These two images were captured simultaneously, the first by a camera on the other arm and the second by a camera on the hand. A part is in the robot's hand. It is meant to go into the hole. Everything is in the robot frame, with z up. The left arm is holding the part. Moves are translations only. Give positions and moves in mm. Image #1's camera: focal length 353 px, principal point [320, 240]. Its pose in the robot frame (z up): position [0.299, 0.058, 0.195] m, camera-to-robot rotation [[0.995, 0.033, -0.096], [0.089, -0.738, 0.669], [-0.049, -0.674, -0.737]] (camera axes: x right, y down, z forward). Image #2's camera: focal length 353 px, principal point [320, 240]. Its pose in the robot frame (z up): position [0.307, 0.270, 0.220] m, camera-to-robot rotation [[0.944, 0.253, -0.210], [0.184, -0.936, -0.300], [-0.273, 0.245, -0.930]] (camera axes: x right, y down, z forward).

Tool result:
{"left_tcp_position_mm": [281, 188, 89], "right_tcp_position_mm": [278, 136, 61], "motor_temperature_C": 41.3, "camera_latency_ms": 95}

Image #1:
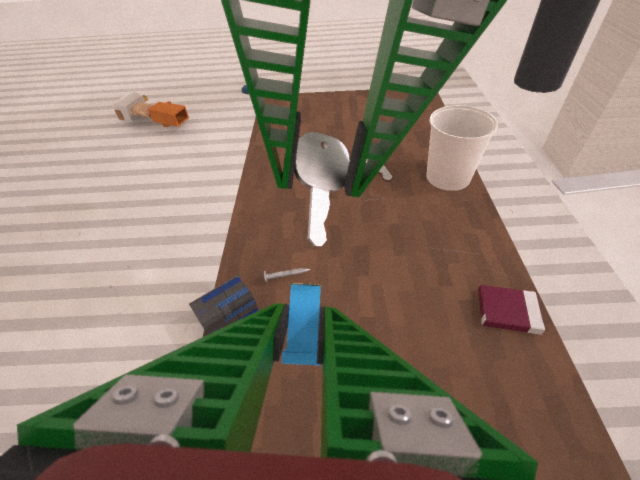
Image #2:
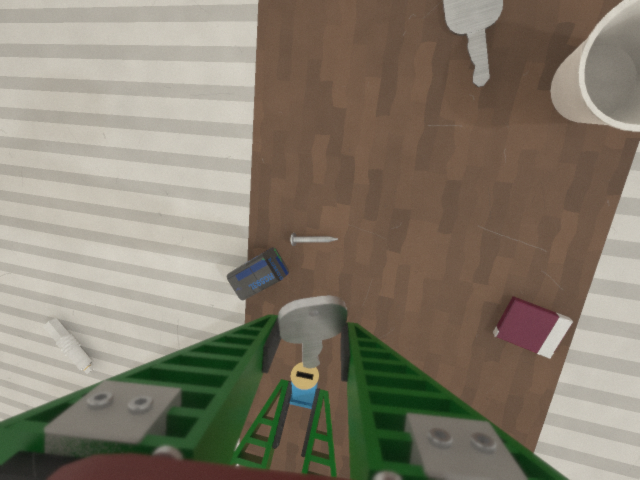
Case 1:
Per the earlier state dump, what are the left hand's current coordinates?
[281, 188, 89]
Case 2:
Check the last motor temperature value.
41.3 C
